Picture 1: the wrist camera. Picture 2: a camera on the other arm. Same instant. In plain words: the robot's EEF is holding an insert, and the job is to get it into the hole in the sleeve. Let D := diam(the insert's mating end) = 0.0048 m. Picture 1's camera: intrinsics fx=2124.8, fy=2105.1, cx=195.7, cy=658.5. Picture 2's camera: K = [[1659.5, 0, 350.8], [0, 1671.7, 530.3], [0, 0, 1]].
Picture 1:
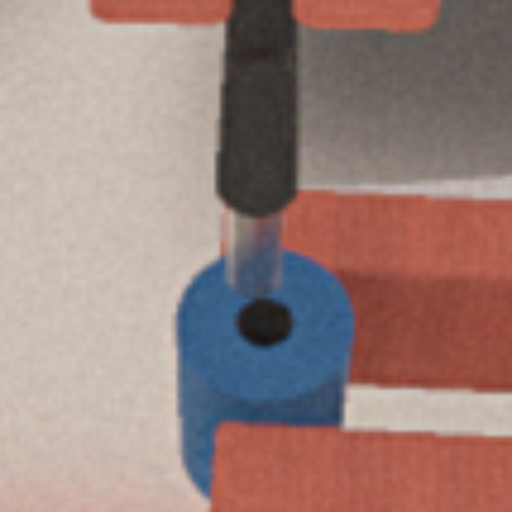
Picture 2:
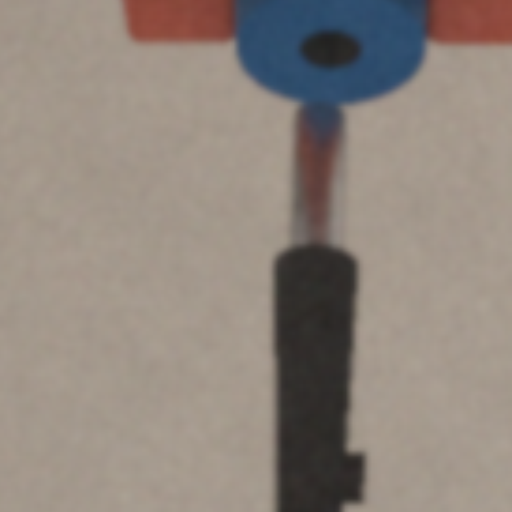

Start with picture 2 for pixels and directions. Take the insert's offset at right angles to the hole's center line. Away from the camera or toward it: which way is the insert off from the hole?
away
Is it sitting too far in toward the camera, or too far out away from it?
Too far out away from it
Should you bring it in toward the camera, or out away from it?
In toward the camera
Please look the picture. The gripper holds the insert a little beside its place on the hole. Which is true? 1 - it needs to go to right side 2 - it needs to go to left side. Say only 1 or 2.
1
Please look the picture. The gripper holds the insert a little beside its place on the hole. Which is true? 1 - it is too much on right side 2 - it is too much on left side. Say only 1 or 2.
2
